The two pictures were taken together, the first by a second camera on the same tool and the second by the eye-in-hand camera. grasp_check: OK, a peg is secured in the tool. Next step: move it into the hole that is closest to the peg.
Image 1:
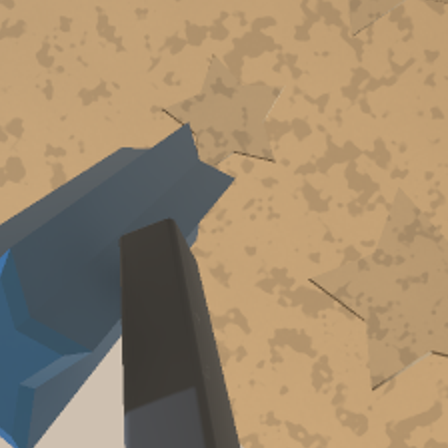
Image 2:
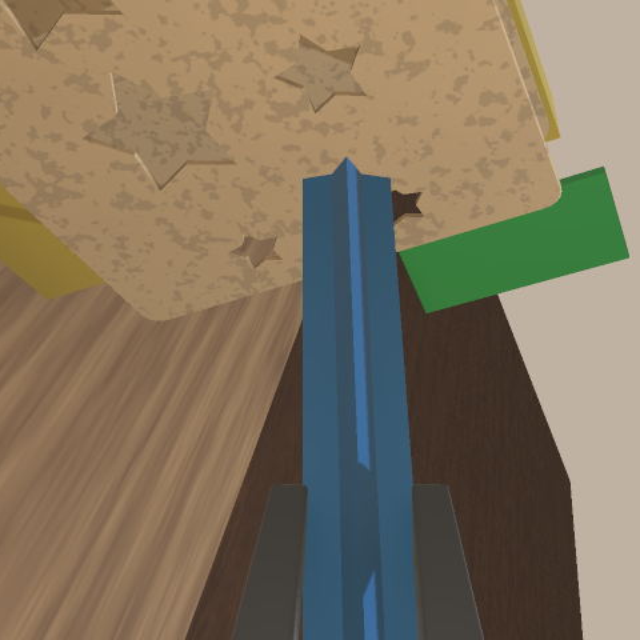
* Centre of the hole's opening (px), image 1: (226, 117)
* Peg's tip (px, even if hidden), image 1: (175, 180)
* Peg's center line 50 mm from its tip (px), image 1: (100, 248)
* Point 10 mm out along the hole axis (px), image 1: (223, 128)
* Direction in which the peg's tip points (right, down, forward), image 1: [0.18, -0.03, 0.98]
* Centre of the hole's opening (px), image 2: (322, 74)
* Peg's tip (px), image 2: (346, 183)
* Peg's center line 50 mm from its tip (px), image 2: (354, 397)
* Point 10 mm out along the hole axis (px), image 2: (321, 101)
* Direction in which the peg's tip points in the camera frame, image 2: [-0.08, -0.84, 0.53]
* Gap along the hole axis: 37.4 mm
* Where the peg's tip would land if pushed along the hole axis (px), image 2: (349, 74)
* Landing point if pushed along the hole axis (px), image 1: (194, 131)
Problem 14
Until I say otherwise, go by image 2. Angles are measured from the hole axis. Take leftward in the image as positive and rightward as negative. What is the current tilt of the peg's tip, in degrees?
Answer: 3°
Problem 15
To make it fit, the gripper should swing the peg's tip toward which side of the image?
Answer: Right
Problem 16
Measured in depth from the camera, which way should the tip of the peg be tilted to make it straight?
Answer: Away from the camera
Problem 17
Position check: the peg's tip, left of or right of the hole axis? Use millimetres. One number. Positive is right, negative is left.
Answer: +6.3
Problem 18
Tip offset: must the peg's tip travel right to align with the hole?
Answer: No
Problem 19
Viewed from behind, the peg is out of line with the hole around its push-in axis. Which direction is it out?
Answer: Clockwise
